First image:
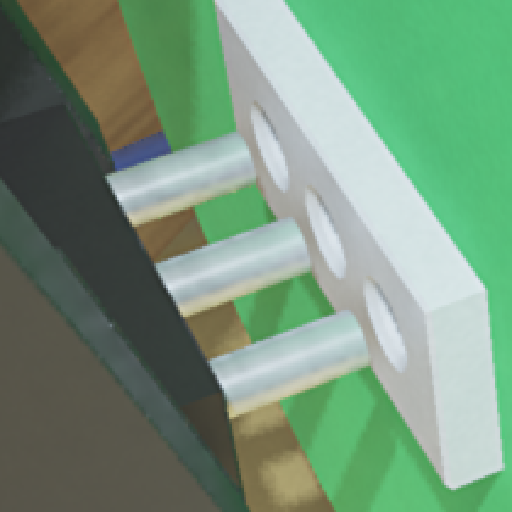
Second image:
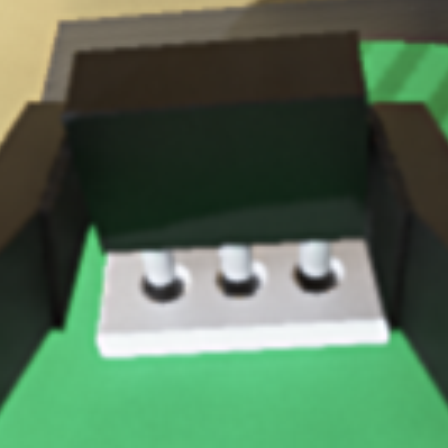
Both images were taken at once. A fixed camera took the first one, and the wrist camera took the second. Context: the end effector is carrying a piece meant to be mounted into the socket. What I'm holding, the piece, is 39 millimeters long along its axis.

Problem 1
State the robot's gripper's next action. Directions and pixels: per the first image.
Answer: It's lined up and straight, so guide it straight in.
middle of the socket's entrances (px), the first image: [325, 231]
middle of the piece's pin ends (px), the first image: [299, 244]
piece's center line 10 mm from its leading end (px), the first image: [181, 286]
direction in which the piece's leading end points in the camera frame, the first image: [0.89, -0.33, 0.31]
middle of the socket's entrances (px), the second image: [240, 278]
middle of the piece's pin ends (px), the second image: [238, 268]
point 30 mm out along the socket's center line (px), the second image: [221, 138]
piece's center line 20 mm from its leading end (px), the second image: [227, 178]
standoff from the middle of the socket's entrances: 2.3 mm
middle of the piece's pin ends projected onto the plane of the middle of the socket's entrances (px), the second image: [240, 277]
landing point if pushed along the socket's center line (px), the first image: [325, 234]
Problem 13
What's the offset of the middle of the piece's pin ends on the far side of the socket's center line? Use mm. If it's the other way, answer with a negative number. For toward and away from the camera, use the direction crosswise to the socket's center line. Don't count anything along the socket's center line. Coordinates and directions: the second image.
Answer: 0.2
